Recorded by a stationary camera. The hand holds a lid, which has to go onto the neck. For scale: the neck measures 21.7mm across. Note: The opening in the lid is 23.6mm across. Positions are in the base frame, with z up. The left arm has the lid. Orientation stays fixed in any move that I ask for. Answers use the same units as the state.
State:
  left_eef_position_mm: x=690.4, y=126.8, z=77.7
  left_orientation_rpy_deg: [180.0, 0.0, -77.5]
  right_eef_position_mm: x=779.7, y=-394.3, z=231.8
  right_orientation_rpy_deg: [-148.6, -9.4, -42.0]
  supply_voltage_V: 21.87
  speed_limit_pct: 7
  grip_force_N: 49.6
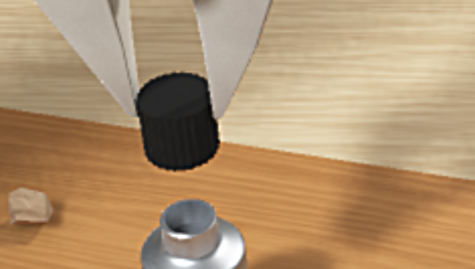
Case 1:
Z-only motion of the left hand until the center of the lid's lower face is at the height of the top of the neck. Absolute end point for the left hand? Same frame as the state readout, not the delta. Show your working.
Now at x=690.4, y=126.8, z=77.7
Move by x=0.0, y=0.0, z=-34.5
x: 690.4 + 0.0 = 690.4
y: 126.8 + 0.0 = 126.8
z: 77.7 - 34.5 = 43.2
So: x=690.4, y=126.8, z=43.2
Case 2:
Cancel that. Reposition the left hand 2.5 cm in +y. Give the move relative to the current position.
x=0.0, y=25.0, z=0.0
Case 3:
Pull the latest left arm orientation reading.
[180.0, 0.0, -77.5]
